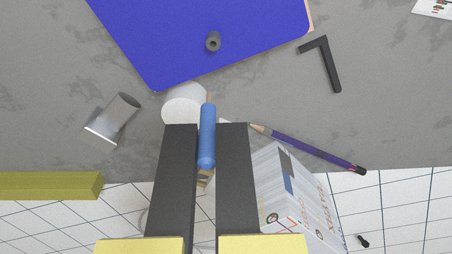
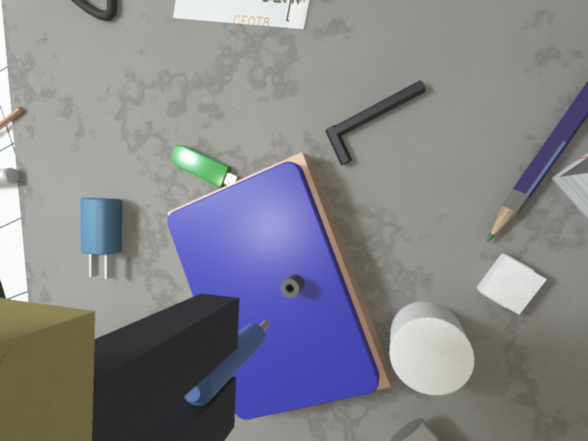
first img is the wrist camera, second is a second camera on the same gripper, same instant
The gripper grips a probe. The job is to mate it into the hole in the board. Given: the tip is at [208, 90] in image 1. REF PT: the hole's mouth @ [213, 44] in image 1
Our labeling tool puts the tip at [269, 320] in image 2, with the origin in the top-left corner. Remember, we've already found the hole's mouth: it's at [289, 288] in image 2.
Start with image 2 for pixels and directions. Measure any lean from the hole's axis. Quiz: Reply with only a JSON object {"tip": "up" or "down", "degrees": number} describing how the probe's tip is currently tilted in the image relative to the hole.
{"tip": "down", "degrees": 2}
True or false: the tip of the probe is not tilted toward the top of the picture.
True
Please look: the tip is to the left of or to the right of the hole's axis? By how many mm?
right, 5.9 mm
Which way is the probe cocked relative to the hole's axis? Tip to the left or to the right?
left
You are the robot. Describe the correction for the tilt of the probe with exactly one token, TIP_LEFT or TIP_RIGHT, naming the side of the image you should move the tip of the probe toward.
TIP_RIGHT
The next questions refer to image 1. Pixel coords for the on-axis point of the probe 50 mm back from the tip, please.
[206, 163]
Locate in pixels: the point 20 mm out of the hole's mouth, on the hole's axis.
[211, 58]
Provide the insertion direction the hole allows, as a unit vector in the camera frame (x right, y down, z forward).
[0.02, -0.66, 0.75]
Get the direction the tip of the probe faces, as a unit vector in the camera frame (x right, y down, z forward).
[-0.03, -0.68, 0.73]
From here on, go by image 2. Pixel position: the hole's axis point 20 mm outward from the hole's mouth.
[275, 299]
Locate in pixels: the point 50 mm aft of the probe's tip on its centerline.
[196, 388]
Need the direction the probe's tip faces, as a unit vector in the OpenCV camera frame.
[0.25, -0.02, 0.97]
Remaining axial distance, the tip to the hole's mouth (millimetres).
43.7 mm
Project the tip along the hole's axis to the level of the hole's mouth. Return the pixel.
[301, 290]
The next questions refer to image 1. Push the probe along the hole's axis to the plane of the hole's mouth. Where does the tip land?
[213, 52]
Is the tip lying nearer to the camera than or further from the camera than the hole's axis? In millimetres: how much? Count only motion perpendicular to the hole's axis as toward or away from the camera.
further, 5.9 mm
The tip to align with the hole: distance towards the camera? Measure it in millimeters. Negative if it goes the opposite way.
5.9
